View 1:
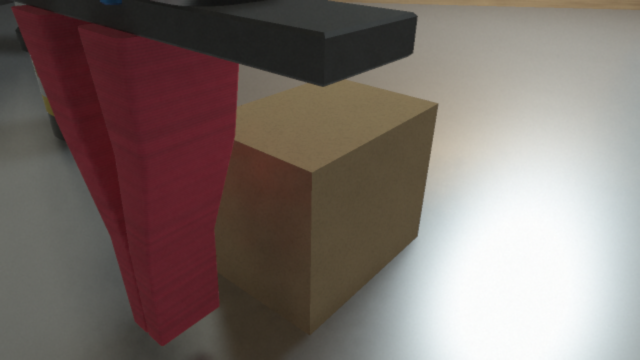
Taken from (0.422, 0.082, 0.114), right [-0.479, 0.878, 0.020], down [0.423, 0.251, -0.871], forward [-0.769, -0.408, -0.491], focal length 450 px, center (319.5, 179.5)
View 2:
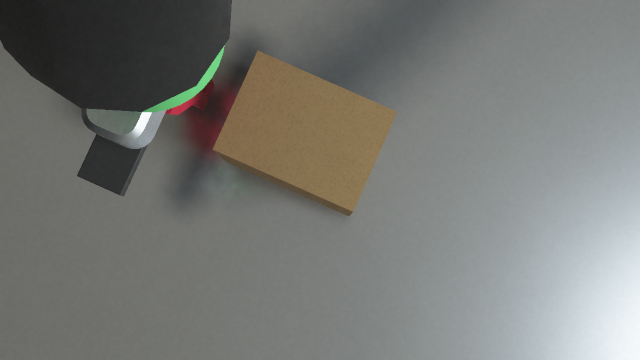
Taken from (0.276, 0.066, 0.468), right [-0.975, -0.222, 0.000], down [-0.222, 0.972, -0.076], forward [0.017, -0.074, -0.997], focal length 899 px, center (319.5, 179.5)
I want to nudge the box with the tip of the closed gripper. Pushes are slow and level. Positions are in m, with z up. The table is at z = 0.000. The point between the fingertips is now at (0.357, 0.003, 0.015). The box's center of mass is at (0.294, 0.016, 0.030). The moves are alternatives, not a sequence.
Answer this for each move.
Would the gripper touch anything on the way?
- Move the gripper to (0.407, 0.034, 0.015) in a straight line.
No
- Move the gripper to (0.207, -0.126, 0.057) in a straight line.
Yes
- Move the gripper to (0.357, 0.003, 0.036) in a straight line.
No
